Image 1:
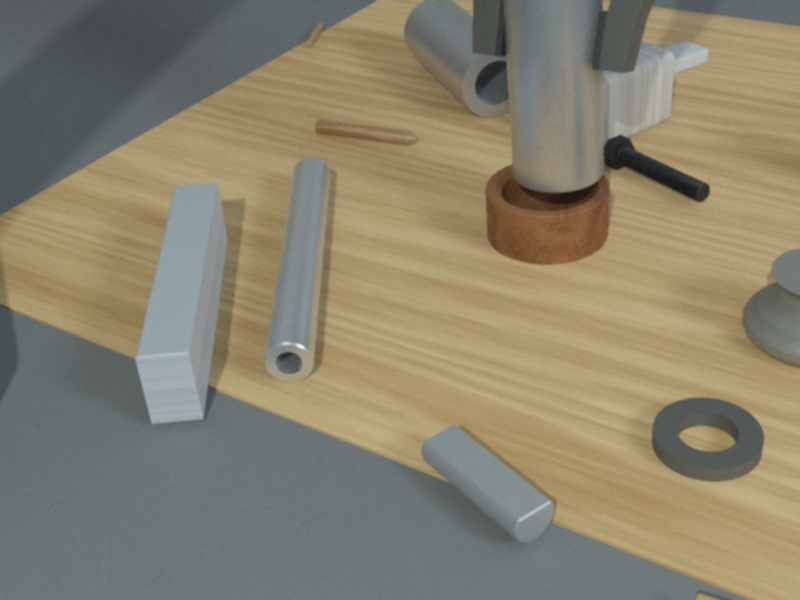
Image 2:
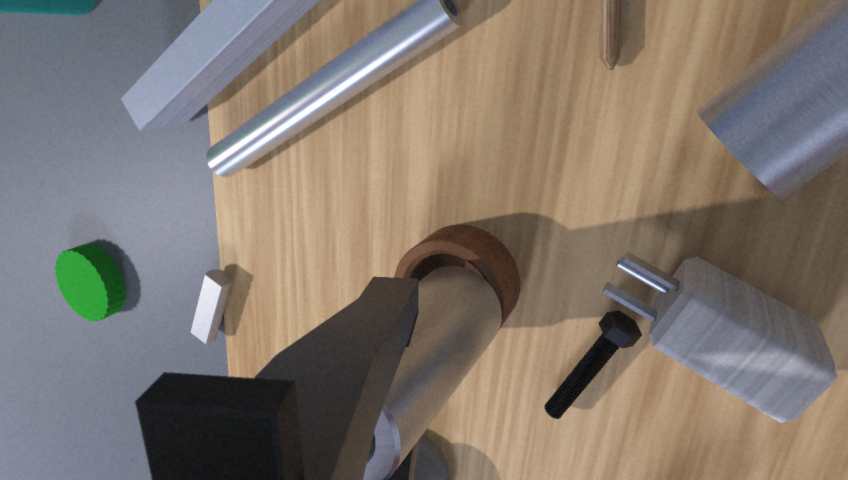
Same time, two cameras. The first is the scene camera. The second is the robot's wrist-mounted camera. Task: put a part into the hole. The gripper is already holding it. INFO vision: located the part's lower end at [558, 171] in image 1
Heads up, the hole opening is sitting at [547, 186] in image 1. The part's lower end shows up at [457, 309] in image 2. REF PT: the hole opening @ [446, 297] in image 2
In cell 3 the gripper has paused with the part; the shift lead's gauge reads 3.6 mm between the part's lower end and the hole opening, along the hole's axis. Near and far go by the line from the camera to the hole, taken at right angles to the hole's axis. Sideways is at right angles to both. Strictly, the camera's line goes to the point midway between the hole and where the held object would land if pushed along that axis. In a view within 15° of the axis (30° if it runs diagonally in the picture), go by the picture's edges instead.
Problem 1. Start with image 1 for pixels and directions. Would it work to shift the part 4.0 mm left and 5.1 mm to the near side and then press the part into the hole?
Yes. It's already straight, so go ahead.
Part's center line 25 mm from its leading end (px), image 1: [556, 110]
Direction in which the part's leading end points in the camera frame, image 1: [0.10, 0.83, 0.54]
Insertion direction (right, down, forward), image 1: [0.07, 0.83, 0.56]
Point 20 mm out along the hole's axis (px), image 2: [424, 320]
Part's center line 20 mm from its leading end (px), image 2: [435, 331]
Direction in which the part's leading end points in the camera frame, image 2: [0.42, -0.27, 0.86]
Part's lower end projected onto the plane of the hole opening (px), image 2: [461, 305]
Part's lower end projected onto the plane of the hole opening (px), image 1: [557, 179]
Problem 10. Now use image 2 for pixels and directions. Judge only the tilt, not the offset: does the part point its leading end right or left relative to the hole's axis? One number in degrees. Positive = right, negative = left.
1
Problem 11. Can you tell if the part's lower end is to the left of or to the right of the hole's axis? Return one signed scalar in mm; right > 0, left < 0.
6.0
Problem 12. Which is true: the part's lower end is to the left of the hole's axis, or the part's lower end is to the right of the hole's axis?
Right
